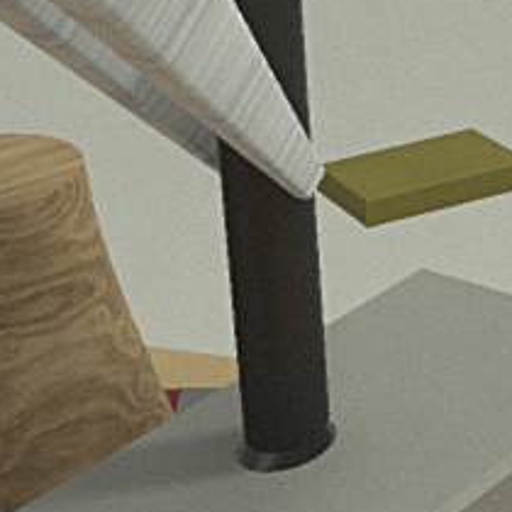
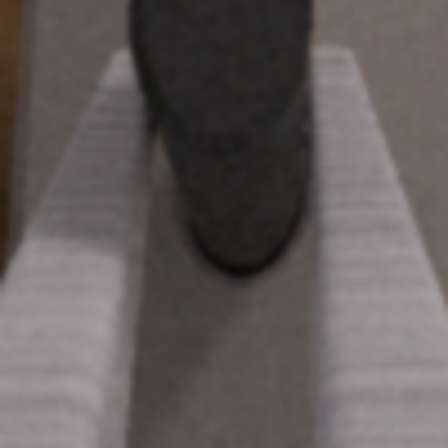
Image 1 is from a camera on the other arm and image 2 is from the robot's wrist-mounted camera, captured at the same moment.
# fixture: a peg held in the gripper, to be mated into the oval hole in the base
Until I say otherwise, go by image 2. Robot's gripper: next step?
It's lined up and straight, so slide it straight in.

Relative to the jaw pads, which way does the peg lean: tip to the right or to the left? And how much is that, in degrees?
0.0°
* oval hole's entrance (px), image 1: (286, 442)
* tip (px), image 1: (287, 431)
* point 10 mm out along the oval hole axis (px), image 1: (282, 387)
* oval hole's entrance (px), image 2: (242, 180)
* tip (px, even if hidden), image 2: (243, 173)
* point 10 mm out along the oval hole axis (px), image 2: (240, 166)
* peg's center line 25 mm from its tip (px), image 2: (237, 134)
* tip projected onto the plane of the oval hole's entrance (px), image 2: (243, 175)
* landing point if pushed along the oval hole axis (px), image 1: (288, 442)

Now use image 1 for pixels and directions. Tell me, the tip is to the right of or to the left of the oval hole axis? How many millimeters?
0 mm
